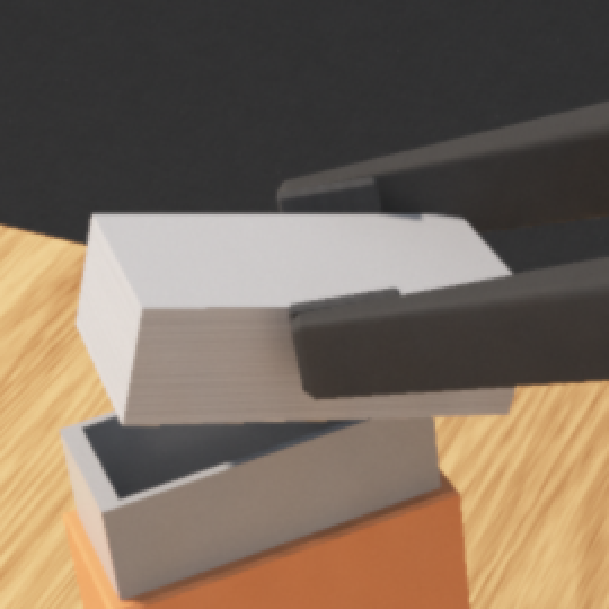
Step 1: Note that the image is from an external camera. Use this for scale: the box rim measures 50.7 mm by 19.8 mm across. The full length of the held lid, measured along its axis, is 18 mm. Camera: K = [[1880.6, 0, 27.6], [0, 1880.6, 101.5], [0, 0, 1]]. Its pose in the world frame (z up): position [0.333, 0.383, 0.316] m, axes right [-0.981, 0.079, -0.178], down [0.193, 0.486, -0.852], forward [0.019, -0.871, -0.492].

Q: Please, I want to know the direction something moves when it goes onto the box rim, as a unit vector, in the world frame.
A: [0.00, 0.00, -1.00]
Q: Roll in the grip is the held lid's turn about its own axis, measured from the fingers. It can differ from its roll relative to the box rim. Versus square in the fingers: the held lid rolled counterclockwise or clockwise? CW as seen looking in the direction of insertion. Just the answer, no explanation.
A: Counterclockwise
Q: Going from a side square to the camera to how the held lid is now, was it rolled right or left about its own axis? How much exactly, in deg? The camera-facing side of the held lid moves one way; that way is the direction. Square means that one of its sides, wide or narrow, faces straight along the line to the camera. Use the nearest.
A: 26° right
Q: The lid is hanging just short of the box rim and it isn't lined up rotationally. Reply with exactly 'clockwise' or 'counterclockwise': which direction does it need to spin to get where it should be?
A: counterclockwise
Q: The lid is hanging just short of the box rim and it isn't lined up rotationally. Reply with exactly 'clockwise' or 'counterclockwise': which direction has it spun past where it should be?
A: clockwise
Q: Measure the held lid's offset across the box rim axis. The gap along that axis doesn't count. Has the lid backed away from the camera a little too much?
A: No
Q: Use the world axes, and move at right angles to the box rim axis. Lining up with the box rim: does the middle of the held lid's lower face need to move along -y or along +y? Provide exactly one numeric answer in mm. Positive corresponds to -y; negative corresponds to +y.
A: 4
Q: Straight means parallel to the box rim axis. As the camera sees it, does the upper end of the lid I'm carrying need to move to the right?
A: No
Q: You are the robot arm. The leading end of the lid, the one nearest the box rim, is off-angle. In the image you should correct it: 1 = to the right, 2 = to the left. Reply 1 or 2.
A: 1
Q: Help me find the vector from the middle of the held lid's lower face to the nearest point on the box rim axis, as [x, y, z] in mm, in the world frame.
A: [7.0, -4.1, 0.0]
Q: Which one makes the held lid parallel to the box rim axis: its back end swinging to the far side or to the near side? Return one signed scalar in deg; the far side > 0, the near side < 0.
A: -6
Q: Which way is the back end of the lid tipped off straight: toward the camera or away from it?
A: The back end is tipped away from the camera.
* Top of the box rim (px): [242, 413]
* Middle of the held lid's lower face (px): [288, 370]
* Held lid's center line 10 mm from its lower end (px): [301, 309]
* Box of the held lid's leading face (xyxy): [75, 320, 508, 426]
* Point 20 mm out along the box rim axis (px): [225, 304]
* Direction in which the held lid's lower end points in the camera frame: [-0.12, 0.91, 0.41]
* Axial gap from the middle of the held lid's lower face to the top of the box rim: 10 mm
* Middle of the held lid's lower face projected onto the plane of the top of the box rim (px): [296, 422]
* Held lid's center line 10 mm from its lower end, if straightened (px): [280, 313]
